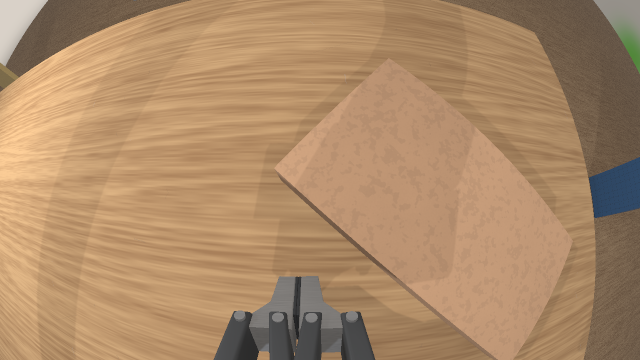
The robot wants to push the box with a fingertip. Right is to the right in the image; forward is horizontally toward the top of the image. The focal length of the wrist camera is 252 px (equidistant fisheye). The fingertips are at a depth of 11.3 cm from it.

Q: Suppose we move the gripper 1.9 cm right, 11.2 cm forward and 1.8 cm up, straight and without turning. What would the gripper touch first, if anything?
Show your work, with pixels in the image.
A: Path of the gripper's tip: (300, 290) to (338, 67)
Height above the table: 1.0 cm to 2.7 cm
After 2.8 cm, a finger hits the box at (328, 216).
Answer: The box
